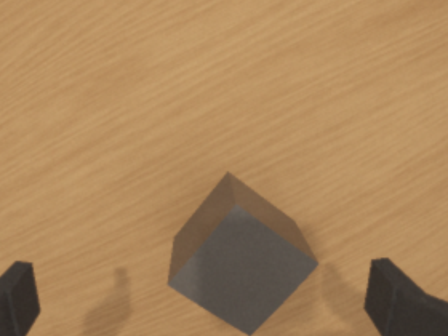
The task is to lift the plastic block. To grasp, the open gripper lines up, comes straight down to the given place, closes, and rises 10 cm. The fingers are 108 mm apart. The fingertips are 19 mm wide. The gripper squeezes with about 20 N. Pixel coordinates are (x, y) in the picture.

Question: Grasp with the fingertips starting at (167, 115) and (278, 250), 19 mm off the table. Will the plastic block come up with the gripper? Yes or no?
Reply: No
